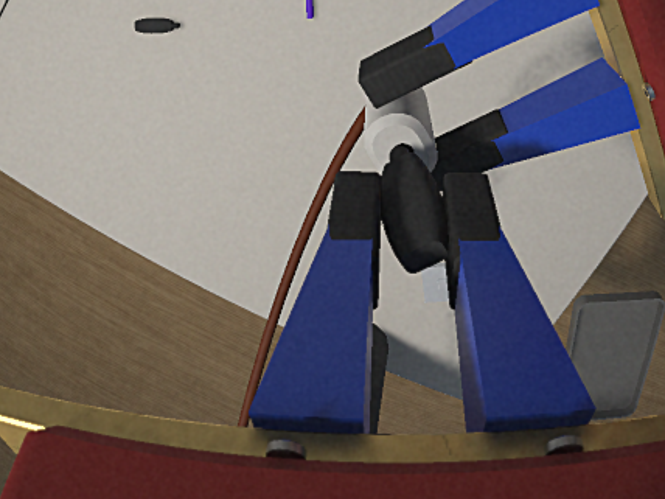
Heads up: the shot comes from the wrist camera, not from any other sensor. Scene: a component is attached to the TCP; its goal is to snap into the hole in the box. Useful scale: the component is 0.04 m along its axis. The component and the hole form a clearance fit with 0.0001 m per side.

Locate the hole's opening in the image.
(402, 153)
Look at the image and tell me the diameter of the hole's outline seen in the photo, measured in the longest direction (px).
22
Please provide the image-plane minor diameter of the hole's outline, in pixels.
19
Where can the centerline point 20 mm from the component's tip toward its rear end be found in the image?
(409, 198)
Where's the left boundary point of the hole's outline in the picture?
(391, 154)
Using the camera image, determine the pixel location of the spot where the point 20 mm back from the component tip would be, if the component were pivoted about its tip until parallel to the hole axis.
(402, 200)
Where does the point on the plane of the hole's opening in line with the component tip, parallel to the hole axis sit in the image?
(399, 151)
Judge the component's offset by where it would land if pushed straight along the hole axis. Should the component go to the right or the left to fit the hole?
It should go to the right.
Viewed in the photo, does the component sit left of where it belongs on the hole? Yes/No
Yes
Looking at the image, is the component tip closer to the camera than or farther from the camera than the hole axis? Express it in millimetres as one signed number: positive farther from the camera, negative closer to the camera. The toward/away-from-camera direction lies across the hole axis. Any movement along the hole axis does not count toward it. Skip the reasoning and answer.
-0.7
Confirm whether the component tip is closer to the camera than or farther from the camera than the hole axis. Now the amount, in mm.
0.7 mm closer
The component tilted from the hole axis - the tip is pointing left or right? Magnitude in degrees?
4.5° left
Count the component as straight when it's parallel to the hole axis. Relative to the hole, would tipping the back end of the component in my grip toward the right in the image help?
No
